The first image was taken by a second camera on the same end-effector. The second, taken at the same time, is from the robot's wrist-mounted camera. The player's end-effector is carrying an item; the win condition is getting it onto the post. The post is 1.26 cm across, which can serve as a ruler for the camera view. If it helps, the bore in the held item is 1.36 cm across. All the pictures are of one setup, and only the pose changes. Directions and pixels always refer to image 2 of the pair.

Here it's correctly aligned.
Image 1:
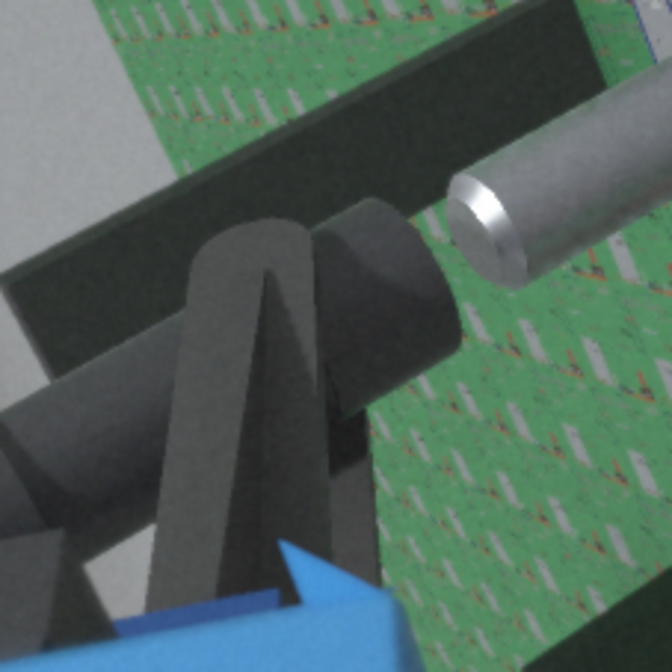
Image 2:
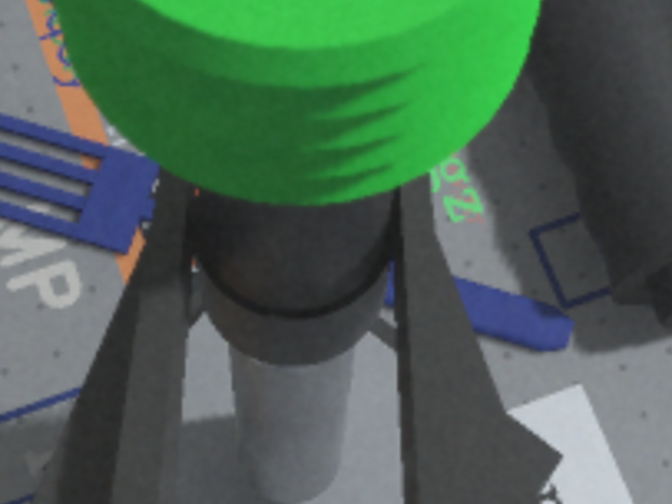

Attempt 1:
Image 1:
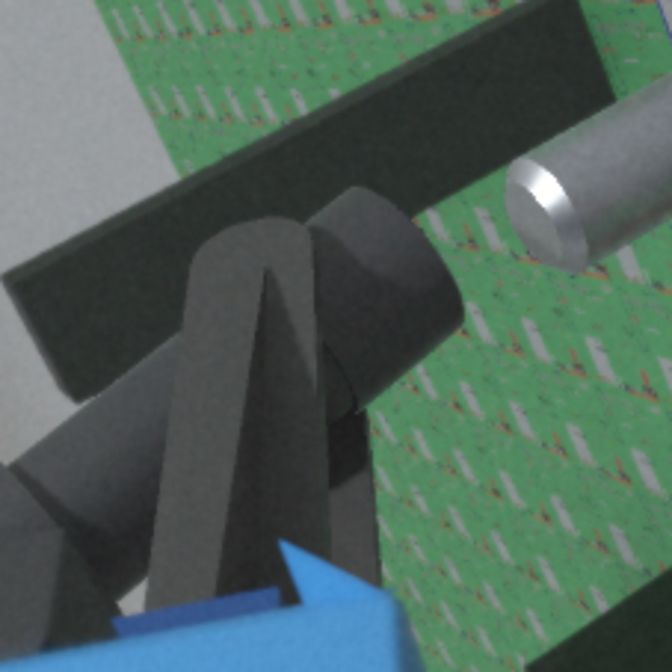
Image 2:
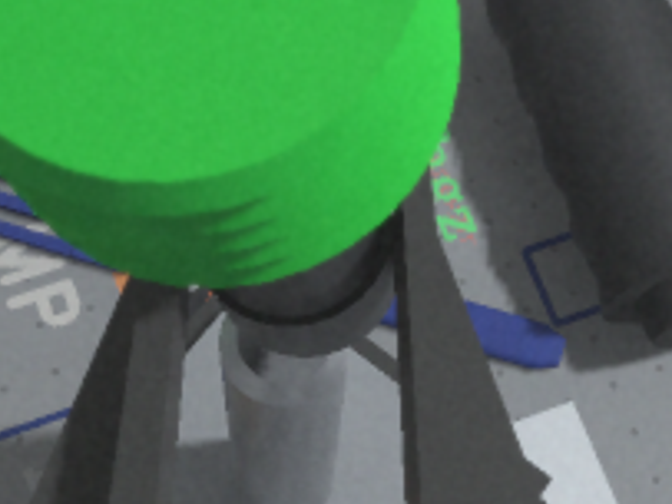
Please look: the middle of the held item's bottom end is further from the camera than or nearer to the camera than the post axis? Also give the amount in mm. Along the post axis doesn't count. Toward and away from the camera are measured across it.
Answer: Further, 2.8 mm
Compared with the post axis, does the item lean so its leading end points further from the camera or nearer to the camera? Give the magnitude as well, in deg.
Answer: Further, 6.0°
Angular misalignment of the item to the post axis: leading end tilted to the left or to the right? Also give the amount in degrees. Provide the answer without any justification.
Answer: Right, 6.3°

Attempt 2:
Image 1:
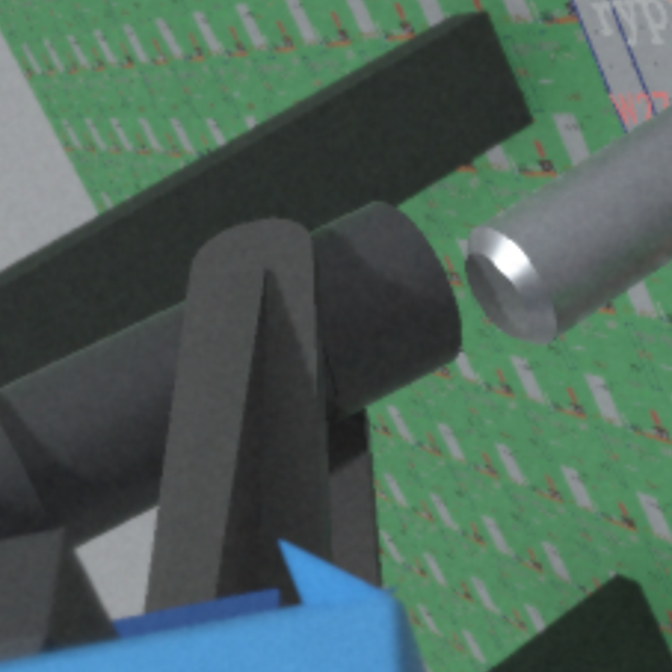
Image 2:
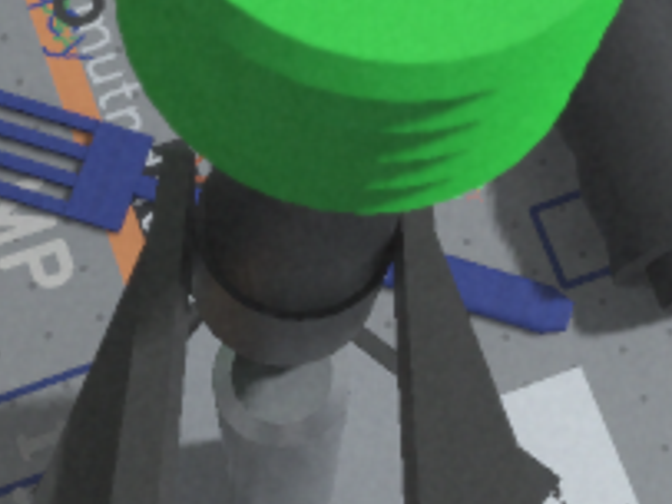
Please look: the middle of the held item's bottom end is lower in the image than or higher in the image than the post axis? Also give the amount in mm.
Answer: Higher, 7.9 mm
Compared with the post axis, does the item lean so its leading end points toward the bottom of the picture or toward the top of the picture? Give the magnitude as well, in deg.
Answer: Down, 3.2°
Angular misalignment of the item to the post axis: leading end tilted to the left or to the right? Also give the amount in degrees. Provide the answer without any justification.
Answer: Left, 4.5°

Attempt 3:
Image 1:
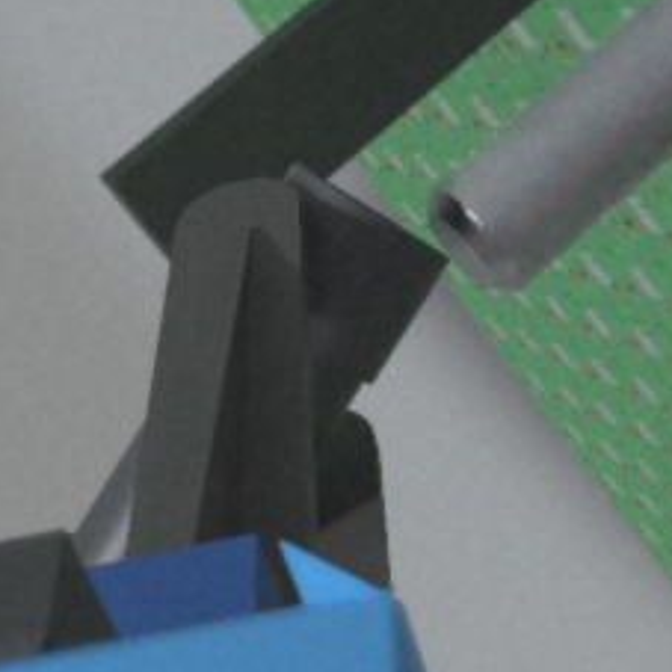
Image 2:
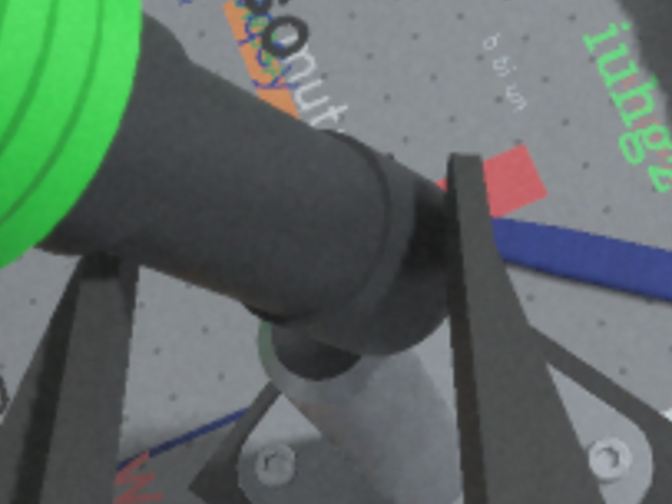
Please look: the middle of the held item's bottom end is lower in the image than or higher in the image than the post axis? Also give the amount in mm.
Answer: Higher, 4.8 mm
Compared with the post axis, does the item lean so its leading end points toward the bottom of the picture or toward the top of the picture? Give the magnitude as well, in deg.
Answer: Up, 2.6°
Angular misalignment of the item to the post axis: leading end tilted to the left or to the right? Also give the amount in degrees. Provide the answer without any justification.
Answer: Right, 20.0°

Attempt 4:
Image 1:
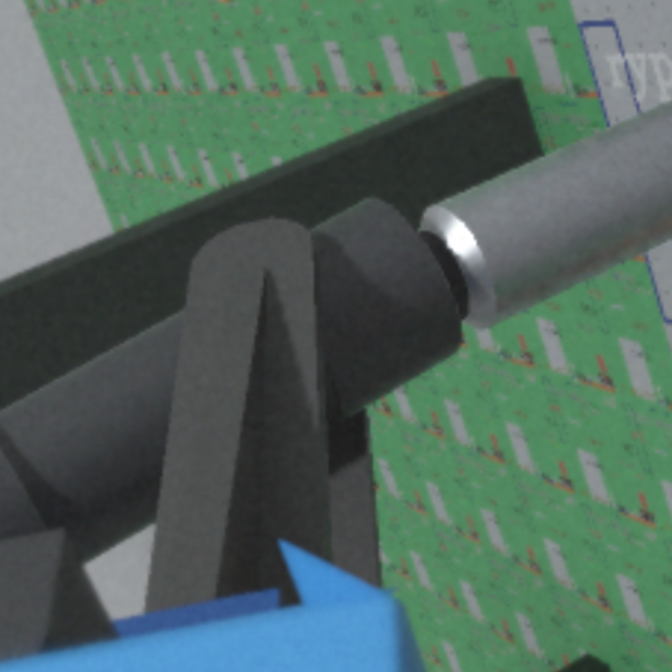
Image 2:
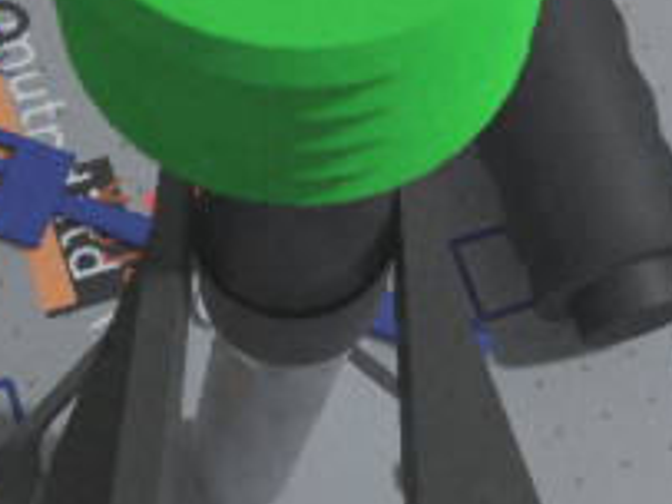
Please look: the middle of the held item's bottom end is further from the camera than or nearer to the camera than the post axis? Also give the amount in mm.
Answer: Further, 2.0 mm
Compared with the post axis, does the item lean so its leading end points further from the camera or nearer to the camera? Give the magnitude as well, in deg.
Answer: Further, 1.8°
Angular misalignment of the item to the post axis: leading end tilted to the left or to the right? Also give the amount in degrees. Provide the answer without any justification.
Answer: Right, 5.6°

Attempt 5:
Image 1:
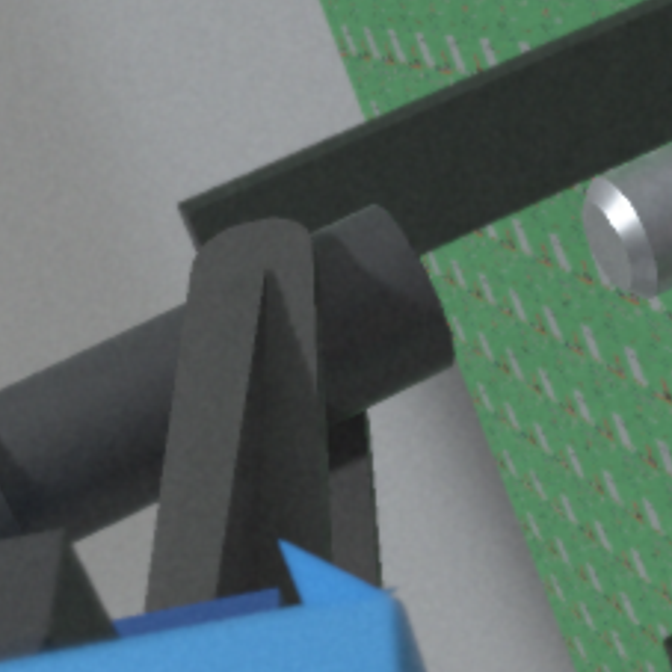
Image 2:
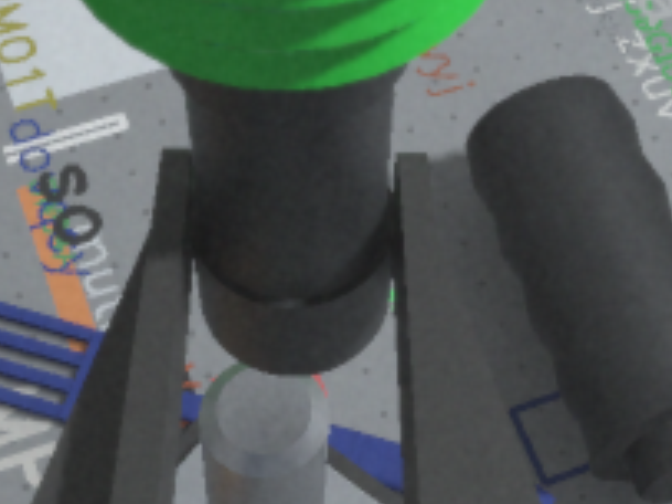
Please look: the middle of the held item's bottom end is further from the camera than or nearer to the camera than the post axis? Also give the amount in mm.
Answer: Further, 3.3 mm
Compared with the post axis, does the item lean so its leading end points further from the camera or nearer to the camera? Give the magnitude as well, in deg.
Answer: 0.0°
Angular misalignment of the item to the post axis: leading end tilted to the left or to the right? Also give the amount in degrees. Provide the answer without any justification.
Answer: Right, 1.2°
